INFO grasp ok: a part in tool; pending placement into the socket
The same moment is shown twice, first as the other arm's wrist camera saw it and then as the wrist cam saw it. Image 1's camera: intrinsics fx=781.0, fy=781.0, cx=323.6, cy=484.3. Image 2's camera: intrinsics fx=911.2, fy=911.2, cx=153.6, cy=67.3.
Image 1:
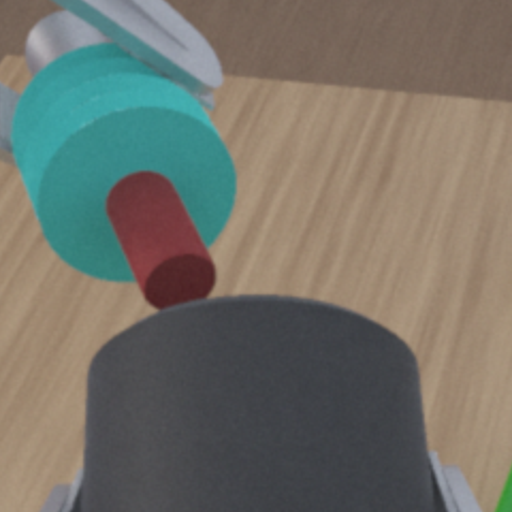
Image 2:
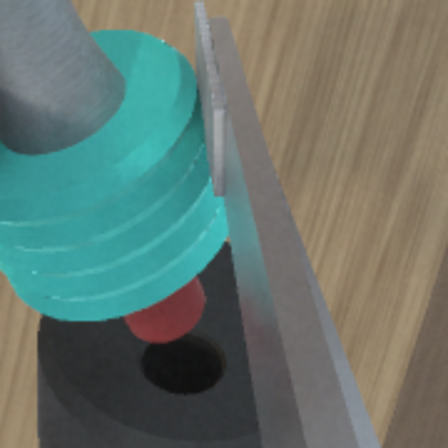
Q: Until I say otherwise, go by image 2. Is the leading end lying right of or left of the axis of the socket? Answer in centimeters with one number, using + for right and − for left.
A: -0.30
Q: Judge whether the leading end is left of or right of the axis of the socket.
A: Left
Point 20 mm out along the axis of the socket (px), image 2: x=192, y=260
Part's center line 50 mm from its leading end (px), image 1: x=91, y=97
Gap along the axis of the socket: 1.35 cm
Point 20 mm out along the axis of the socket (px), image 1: x=211, y=247
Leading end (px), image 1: x=181, y=284
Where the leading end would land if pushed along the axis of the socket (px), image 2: x=161, y=375
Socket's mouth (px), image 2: x=182, y=359
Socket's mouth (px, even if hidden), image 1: x=213, y=363
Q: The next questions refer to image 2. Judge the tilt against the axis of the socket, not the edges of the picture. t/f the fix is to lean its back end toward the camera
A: false
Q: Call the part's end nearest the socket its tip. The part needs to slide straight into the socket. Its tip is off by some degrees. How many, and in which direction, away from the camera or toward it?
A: 8 degrees, away from the camera.
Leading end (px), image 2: x=166, y=309
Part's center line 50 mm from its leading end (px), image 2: x=25, y=37
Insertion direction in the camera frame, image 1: [0.06, 0.94, -0.32]
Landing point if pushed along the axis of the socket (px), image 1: x=181, y=364
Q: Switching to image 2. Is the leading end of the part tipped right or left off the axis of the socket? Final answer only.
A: Right
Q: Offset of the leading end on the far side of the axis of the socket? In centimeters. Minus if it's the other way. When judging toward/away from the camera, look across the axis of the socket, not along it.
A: -0.35
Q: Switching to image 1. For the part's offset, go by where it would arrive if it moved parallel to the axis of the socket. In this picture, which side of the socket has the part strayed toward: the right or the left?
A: It has strayed toward the left.
